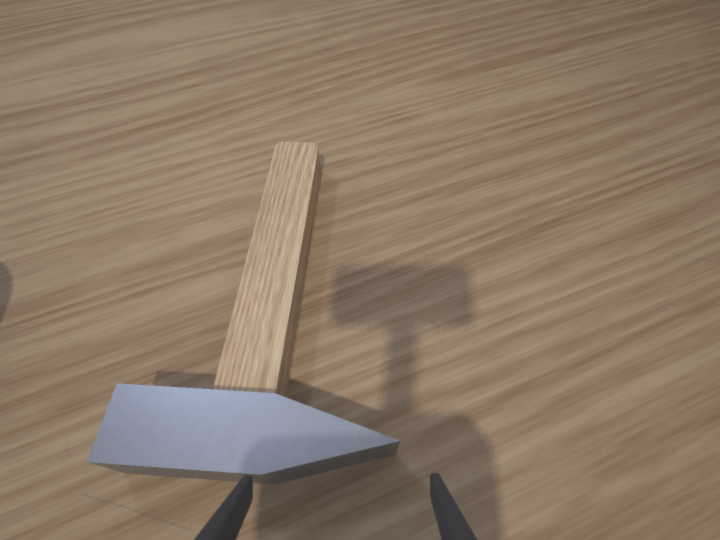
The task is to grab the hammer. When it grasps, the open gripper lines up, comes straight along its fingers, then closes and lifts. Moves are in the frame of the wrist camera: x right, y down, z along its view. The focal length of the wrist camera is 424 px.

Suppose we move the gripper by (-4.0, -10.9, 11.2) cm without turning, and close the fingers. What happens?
It swings in the fingers, since they grip too far from its center of mass.

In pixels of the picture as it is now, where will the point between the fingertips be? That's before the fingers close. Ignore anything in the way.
(284, 213)
